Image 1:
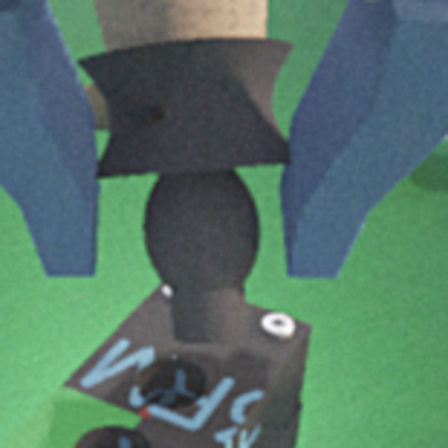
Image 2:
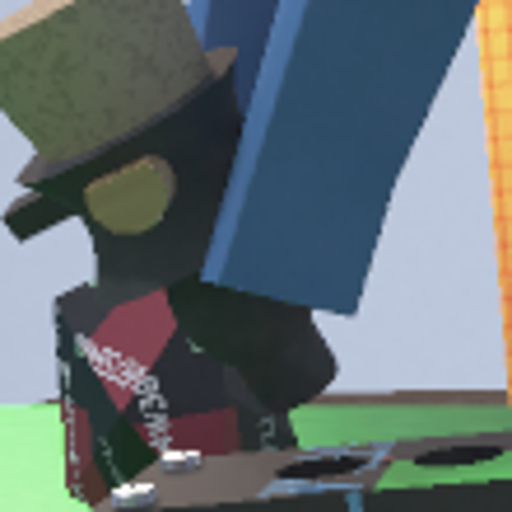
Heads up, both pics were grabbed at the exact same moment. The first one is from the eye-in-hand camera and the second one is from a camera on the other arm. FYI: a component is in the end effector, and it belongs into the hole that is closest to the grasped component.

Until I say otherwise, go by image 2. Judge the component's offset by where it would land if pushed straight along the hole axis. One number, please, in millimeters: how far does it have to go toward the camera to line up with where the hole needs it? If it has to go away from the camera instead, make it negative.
+6.5 mm
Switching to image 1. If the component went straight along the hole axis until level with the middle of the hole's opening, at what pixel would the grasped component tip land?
(208, 383)
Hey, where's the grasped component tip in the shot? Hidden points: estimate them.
(210, 336)
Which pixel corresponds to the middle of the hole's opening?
(171, 382)
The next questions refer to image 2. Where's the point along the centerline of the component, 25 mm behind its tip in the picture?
(219, 255)
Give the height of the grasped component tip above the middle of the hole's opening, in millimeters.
11.2
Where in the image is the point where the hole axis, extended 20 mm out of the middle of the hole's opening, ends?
(310, 334)
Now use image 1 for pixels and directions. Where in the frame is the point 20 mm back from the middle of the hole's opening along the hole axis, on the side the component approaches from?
(172, 296)
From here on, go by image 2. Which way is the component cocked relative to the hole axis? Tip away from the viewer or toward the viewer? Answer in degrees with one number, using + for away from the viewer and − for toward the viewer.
15
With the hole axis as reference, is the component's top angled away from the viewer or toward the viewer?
toward
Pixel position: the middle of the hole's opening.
(321, 467)
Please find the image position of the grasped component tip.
(302, 388)
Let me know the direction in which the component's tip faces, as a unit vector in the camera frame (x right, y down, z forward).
[0.44, 0.85, 0.30]
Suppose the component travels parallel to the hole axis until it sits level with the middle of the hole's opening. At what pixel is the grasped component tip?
(308, 460)
